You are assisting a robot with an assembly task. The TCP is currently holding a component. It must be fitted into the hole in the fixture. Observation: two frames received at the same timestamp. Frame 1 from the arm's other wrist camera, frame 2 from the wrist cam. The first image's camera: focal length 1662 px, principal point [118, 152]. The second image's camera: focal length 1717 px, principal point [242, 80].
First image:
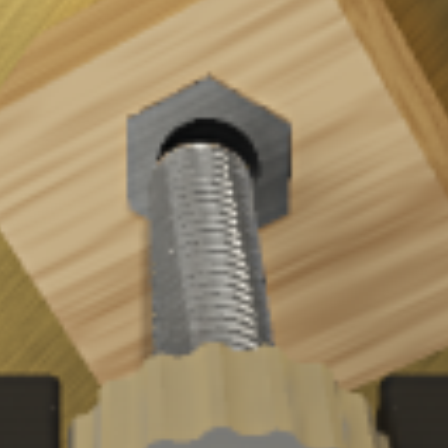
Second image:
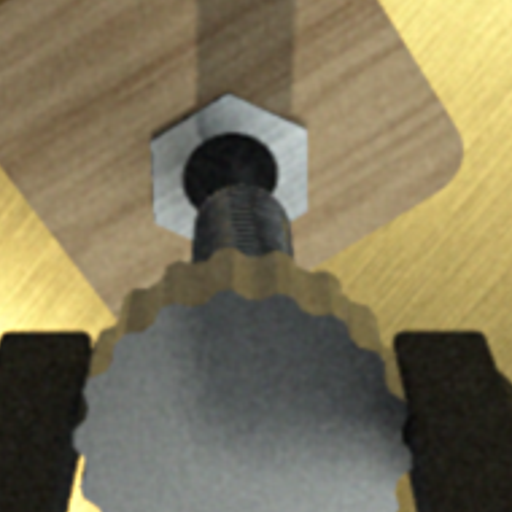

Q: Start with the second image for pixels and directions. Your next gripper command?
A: Tilt the component's back end 5° to the right and 11° away from the viewer, pivoting on its tip. Move the component 1 mm to the right and 2 mm toward the viewer. Then guide it straight in.
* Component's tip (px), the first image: [199, 185]
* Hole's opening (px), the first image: [208, 166]
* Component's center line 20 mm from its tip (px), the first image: [208, 285]
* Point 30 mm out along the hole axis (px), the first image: [181, 269]
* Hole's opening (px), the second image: [230, 177]
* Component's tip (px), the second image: [242, 230]
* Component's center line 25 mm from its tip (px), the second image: [242, 303]
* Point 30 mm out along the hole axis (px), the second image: [267, 293]
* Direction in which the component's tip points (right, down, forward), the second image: [0.00, -0.22, 0.97]
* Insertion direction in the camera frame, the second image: [-0.14, -0.37, 0.92]
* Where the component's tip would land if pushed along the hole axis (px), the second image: [230, 190]
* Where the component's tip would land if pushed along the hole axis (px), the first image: [208, 152]
